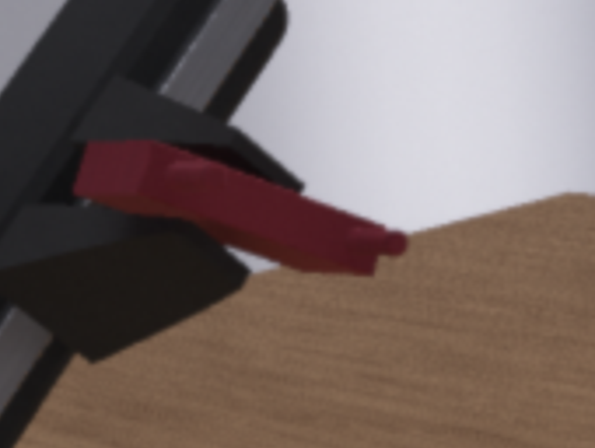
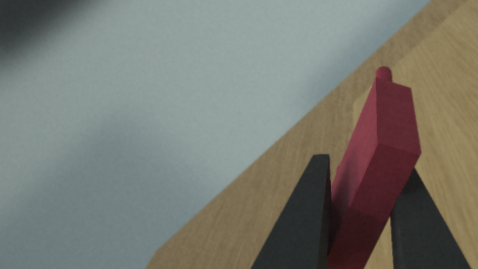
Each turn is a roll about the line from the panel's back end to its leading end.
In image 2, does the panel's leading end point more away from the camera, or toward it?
away
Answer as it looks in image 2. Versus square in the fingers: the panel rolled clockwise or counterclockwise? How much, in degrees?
clockwise, 19°
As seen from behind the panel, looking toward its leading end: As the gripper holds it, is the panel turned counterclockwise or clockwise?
clockwise
